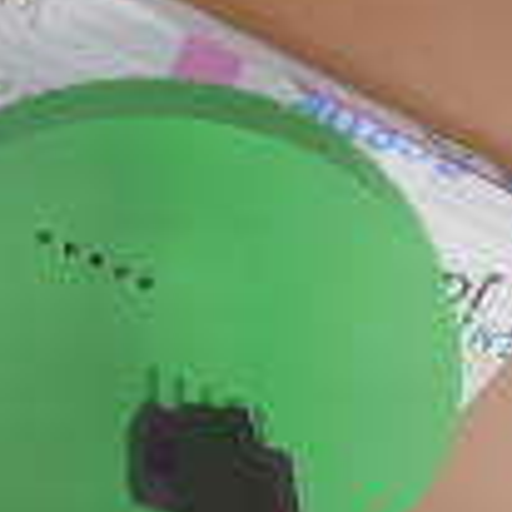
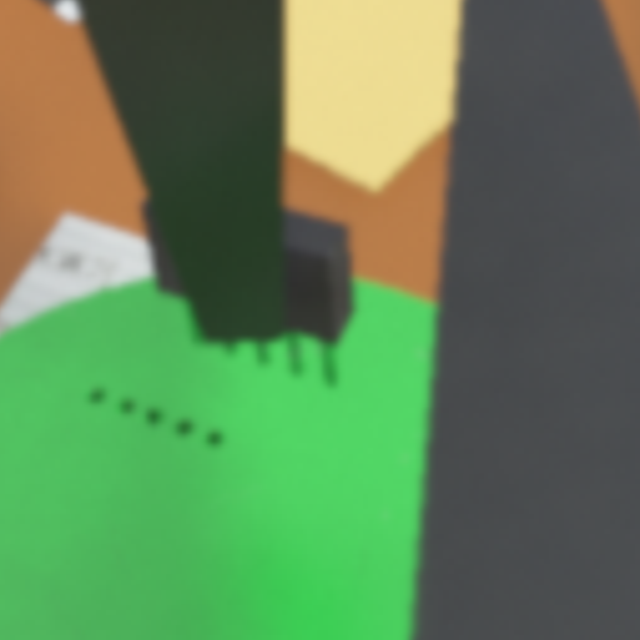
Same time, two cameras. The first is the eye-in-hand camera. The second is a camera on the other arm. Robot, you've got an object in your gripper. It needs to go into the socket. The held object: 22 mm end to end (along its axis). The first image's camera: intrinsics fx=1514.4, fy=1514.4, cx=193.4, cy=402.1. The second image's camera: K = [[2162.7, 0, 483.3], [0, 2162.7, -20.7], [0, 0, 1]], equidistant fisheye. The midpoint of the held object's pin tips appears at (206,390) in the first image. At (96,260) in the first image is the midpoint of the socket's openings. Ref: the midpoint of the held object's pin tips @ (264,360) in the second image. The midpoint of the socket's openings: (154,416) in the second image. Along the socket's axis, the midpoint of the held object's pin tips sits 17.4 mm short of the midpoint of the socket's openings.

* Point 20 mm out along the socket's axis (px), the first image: (94,357)
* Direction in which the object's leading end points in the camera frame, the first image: [-0.04, -0.62, 0.79]
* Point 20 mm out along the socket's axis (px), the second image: (128,298)
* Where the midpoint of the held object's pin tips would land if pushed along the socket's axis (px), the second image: (279,461)
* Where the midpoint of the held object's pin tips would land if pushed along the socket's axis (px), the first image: (199,306)
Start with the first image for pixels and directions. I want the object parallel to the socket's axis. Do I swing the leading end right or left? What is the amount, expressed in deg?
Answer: 0°
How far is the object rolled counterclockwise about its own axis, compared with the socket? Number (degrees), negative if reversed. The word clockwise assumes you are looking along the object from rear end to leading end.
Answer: +2
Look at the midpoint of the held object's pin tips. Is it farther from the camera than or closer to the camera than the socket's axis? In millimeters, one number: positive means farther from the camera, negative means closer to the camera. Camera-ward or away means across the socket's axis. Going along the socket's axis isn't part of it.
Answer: +7.3
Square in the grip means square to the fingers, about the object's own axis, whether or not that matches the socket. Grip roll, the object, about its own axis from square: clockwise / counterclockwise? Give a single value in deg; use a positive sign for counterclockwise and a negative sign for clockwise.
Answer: -25
